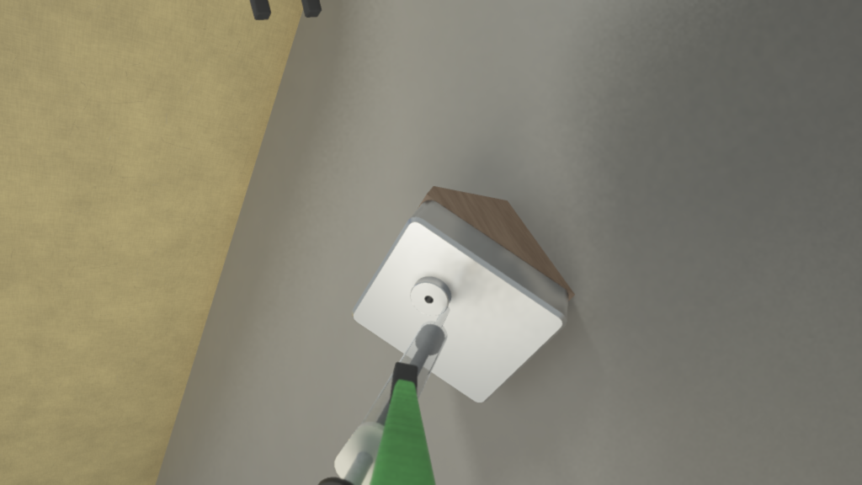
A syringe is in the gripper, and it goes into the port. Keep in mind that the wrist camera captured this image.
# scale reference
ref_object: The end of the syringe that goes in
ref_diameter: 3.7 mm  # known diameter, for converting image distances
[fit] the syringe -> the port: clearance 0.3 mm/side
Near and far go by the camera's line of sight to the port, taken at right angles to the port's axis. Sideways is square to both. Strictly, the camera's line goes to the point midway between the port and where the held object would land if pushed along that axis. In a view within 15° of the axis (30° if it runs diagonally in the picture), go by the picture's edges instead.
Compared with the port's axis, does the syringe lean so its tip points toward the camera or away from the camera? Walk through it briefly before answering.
Tip at (446, 309)
50 mm back along its center line: (411, 374)
If it were straight, that would be at (408, 391)
The difference has a component of 15.3 px toward the camera
At about 2.03 px/mm, that's 15.3 / 2.03 = 7.5 mm
Its rear end leans asin(7.5 / 50) = 9° that way, so its tip points away from the camera
So: Away

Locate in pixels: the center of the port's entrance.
(428, 299)

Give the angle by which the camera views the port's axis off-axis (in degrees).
38 degrees

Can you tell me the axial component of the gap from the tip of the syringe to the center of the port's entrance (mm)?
1.3 mm

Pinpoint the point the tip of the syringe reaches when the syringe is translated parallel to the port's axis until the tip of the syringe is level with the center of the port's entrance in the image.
(447, 307)
